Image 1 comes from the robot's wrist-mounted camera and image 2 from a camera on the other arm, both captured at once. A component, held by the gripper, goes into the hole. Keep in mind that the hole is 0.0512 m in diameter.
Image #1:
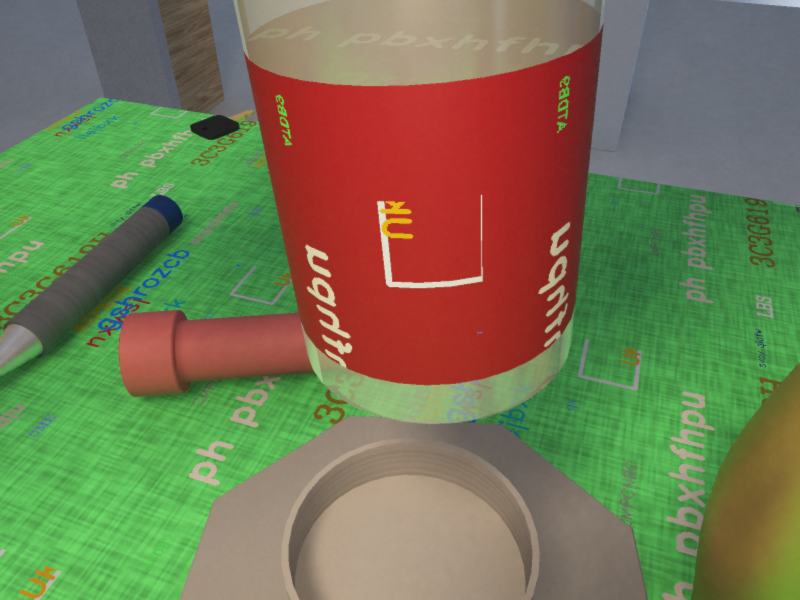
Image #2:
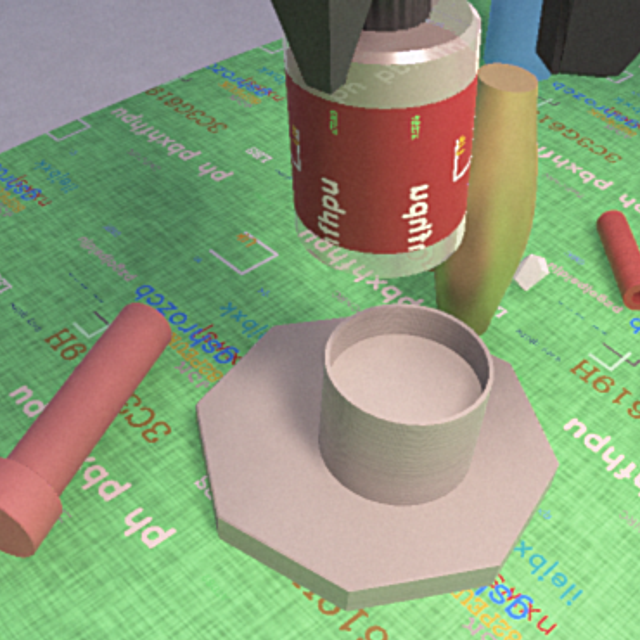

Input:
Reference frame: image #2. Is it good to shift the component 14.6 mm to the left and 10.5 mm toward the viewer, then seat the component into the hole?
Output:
No. That move goes the wrong way. Tilt the component's upper end 4 degrees to the right and 3 degrees away from the viewer, pivoting on its lower end. Shift the component 14.6 mm to the right and 10.5 mm toward the viewer. Then slide it straight in.
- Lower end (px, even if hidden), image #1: (437, 334)
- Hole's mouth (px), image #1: (410, 538)
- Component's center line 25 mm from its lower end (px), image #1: (431, 220)
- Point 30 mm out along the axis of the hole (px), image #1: (410, 448)
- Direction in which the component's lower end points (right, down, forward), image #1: [0.08, 0.80, 0.59]
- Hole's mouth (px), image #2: (410, 360)
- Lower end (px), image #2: (379, 226)
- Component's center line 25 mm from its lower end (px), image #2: (380, 157)
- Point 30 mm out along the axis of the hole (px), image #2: (421, 288)
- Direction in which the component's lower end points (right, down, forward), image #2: [0.10, 0.59, 0.80]
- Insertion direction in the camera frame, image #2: [0.02, 0.62, 0.78]
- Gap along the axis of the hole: 42.5 mm
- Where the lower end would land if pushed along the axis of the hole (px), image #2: (368, 331)
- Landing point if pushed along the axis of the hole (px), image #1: (432, 471)

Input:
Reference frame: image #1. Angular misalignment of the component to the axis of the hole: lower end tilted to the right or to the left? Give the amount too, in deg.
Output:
4 degrees right

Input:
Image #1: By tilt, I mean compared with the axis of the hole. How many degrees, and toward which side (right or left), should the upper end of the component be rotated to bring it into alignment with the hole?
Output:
4° to the right
